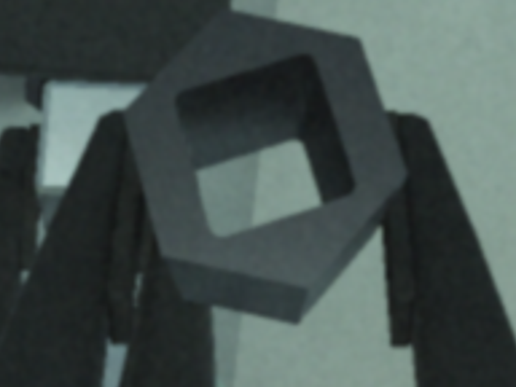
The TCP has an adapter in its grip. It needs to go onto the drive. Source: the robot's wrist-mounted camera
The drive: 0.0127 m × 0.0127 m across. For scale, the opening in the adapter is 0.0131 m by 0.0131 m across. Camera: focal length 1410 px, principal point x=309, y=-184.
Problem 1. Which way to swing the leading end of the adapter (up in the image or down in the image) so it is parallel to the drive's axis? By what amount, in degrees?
2° up
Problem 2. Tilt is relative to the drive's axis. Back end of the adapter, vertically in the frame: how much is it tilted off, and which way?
2°, up
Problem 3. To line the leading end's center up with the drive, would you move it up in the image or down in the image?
up
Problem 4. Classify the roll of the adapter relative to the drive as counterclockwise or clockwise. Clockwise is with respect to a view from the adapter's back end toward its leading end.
counterclockwise
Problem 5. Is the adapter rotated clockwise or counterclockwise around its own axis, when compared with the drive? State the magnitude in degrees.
19° counterclockwise
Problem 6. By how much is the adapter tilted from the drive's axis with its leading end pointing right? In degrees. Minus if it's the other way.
7
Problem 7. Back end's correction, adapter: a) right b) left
a
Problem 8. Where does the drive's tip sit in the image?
x=96, y=137
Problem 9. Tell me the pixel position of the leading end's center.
x=262, y=211
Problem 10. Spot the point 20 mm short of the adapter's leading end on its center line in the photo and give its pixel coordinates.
x=263, y=180
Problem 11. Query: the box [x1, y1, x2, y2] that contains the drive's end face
[43, 86, 147, 188]
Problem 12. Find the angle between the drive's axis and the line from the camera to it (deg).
9
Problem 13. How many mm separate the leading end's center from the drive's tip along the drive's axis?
Unclear when looking along the axis: about 0 to 14 mm. A look from the side would settle it.
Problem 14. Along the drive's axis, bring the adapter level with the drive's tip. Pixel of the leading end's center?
x=261, y=213
